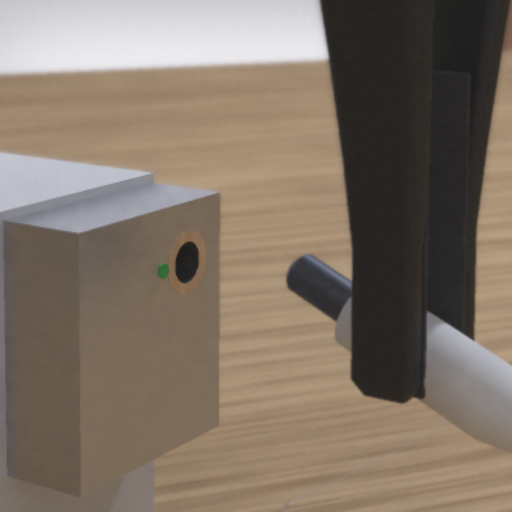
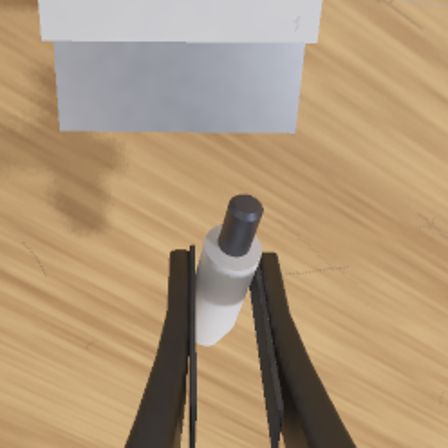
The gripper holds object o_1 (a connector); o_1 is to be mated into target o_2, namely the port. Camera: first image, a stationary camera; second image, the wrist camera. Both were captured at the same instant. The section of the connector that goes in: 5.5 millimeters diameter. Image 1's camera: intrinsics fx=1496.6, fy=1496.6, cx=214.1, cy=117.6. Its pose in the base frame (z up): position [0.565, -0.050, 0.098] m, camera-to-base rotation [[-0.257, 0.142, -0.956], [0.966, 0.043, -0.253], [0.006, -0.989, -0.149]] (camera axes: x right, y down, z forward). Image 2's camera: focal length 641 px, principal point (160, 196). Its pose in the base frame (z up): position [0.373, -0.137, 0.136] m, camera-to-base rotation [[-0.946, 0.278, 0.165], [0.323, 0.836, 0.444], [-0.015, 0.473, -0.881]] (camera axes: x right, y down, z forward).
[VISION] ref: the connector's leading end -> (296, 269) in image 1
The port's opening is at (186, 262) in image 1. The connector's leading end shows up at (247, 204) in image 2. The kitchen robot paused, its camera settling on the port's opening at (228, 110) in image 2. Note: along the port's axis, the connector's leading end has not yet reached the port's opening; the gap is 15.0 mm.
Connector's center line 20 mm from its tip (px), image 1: (415, 349)
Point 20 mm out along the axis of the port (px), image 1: (315, 284)
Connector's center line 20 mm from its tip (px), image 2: (223, 276)
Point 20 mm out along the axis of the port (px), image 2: (222, 229)
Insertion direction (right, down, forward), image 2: [0.00, -0.88, -0.47]
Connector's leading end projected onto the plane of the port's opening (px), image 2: (254, 111)
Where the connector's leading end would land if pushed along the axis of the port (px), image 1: (201, 253)
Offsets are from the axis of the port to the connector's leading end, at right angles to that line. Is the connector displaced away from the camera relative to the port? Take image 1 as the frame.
Yes
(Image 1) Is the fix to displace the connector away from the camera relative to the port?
No
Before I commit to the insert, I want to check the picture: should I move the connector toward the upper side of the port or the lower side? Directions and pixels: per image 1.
Move it toward the lower side in the picture.
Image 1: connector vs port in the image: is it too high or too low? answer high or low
high
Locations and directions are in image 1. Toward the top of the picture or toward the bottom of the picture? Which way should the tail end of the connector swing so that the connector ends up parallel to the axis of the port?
Up
